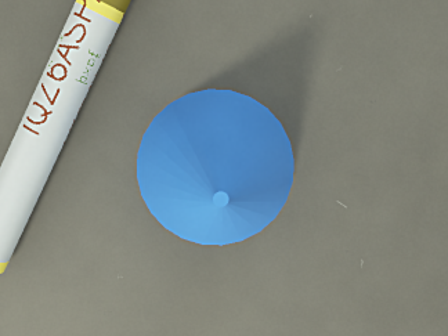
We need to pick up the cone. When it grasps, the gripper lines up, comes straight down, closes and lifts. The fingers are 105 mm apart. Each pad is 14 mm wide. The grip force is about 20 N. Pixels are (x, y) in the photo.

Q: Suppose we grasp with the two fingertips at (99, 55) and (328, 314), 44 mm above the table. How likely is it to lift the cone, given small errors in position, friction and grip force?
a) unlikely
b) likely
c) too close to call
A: b
